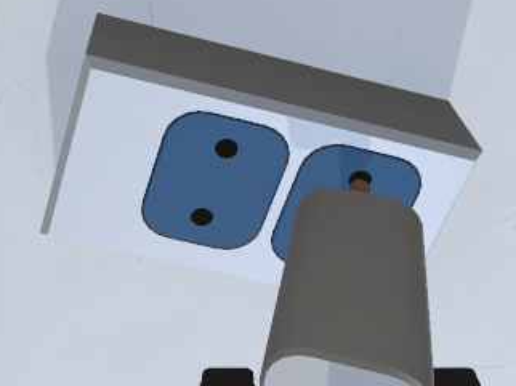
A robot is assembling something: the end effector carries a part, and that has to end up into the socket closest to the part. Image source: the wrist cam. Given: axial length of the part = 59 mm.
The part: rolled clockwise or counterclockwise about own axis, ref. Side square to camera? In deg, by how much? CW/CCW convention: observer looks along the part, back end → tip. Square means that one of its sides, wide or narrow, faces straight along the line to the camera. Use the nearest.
Clockwise, 1 deg

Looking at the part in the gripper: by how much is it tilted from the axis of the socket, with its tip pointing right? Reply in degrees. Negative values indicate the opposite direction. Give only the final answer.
+14

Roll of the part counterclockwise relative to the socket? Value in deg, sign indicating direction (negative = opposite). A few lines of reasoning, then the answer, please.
Across its tip, its midline runs from [346, 223] to [366, 226]
Matched to the socket, that would run from [347, 221] to [365, 228]
So it's rolled about 16° counterclockwise
Answer: +16

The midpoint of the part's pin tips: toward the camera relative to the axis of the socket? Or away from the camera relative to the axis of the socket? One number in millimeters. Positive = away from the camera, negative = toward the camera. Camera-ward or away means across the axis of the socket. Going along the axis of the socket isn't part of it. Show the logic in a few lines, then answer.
Tip at [356, 224], socket at [344, 213]
Gap along the axis ≈ 3.1 mm
Pushed straight in, it lands at [353, 215]
Its miss has a component of 3.8 px away from the camera
Scale that way ≈ 3.55 px/mm
Offset = 3.8 / 3.55 = 1.1 mm
Answer: +1.1

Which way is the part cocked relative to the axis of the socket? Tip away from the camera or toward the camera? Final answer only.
Away
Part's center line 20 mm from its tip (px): [351, 286]
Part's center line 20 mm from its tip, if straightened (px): [381, 297]
